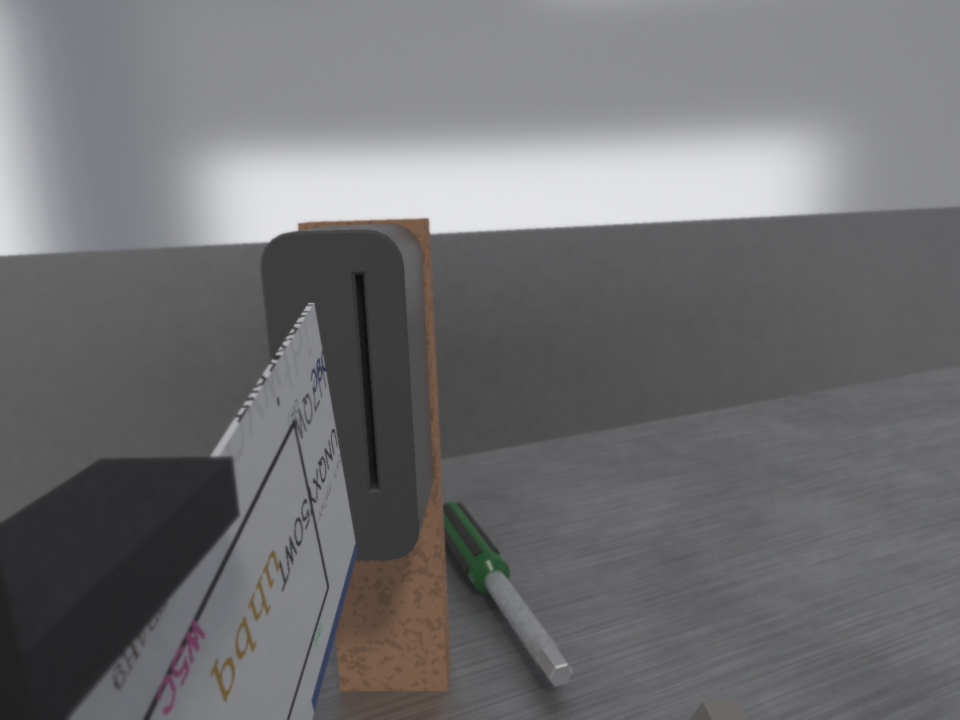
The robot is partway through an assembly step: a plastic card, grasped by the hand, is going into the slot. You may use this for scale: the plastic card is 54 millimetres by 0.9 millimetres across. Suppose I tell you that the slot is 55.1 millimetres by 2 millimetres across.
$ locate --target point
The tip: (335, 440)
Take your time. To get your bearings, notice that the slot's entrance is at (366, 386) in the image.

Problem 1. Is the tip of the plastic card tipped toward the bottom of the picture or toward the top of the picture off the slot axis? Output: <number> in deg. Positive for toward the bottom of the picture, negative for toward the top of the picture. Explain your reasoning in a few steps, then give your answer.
Tip at (335, 440)
50 mm back along its center line: (238, 692)
If it were straight, that would be at (222, 600)
The difference has a component of 103.2 px toward the bottom of the picture
At about 7.87 px/mm, that's 103.2 / 7.87 = 13.1 mm
Its tail end leans asin(13.1 / 50) = 15° that way, so its tip points toward the top of the picture
Answer: -15
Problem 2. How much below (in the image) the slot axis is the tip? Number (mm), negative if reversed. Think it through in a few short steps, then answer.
Tip at (335, 440), slot at (366, 386)
Gap along the axis ≈ 46.6 mm
Pushed straight in, it lands at (382, 374)
Its miss has a component of 11.8 px toward the top of the picture
Scale that way ≈ 3.92 px/mm
Offset = 11.8 / 3.92 = 3.0 mm
Answer: -3.0
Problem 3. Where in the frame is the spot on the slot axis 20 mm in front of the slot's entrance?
(348, 411)
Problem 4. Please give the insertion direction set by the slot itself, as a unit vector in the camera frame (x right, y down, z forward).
[0.03, -0.23, 0.97]
